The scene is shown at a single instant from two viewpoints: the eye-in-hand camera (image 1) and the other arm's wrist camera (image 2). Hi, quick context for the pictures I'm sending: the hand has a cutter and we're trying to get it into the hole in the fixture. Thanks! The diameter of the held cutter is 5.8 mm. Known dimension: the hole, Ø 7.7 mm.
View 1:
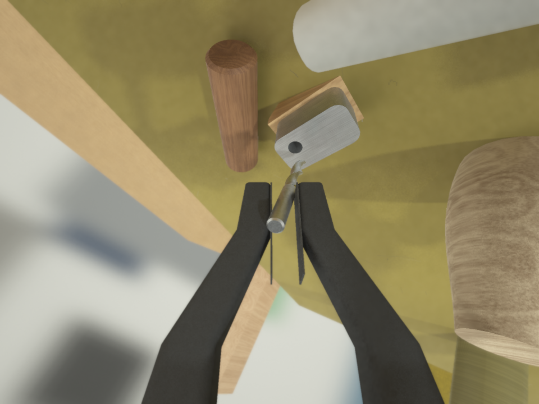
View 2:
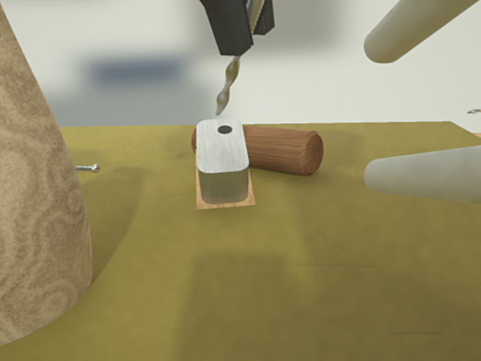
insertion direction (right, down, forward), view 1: [0.09, -0.71, 0.69]

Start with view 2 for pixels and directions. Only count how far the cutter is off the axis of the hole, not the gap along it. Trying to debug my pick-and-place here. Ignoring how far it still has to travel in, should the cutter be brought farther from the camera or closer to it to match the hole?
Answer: Farther
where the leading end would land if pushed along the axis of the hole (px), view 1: x=300, y=149
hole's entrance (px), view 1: x=295, y=147

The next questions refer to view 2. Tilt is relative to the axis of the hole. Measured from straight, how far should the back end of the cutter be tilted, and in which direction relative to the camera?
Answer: 3°, away from the camera
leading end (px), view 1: x=300, y=162
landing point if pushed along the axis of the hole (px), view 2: x=219, y=131
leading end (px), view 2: x=218, y=112
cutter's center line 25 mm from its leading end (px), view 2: x=233, y=66
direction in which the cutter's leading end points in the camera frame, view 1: [0.23, -0.46, 0.86]
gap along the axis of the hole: 11.3 mm

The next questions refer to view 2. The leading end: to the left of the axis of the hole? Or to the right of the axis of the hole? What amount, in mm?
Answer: 2.8 mm left
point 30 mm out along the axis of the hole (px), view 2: x=222, y=74
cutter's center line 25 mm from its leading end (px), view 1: x=292, y=182
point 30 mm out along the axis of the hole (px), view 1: x=293, y=185
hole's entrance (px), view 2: x=224, y=129

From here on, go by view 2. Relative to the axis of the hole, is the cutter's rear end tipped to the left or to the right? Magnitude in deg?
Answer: 19° right
